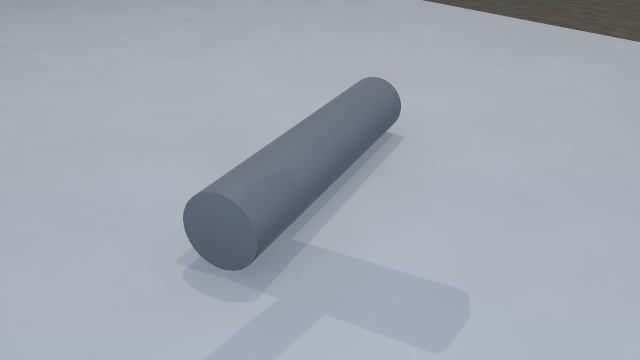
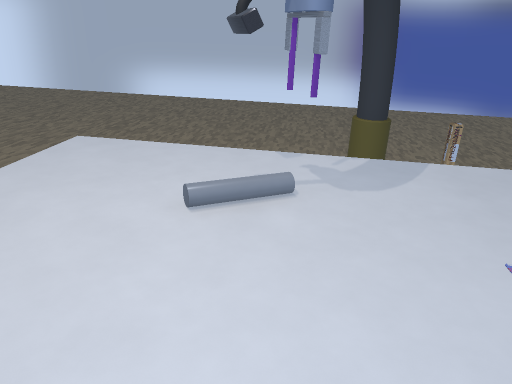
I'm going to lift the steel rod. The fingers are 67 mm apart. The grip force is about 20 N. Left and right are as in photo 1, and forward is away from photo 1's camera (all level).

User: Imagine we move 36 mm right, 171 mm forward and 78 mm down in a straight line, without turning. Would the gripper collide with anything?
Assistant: No
